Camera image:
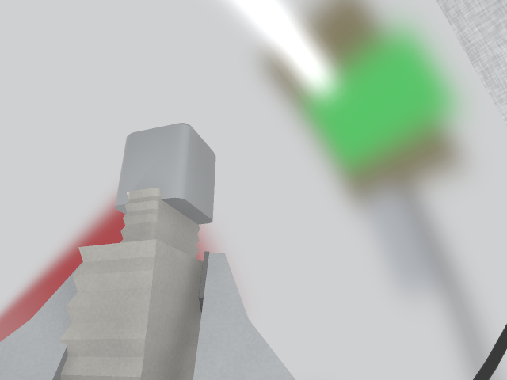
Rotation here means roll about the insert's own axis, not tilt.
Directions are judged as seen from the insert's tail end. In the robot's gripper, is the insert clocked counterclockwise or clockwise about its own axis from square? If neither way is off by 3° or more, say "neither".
counterclockwise
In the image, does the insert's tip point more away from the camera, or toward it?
away
